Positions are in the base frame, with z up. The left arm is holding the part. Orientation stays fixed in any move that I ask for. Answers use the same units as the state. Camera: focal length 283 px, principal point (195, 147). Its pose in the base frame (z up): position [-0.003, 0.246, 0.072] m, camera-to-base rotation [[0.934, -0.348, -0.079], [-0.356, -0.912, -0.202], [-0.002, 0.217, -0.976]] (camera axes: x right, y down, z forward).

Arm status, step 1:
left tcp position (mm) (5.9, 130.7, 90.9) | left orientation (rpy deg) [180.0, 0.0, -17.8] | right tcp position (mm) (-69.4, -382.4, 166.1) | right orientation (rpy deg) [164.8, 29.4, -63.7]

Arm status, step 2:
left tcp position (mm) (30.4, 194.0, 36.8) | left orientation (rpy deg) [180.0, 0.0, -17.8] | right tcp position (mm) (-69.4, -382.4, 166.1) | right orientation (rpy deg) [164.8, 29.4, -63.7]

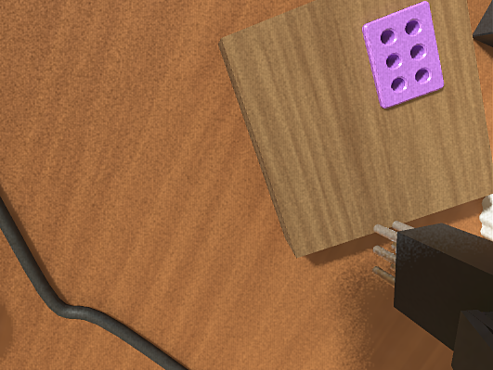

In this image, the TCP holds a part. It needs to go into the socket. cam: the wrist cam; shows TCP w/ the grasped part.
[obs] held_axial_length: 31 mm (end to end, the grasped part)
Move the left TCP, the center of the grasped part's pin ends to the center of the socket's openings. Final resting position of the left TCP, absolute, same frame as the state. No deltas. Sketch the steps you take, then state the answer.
Now at (30.4, 194.0, 36.8)
Move by (15.0, 39.3, -3.0)
x: 30.4 + 15.0 = 45.4
y: 194.0 + 39.3 = 233.3
z: 36.8 - 3.0 = 33.8
Answer: (45.4, 233.3, 33.8)
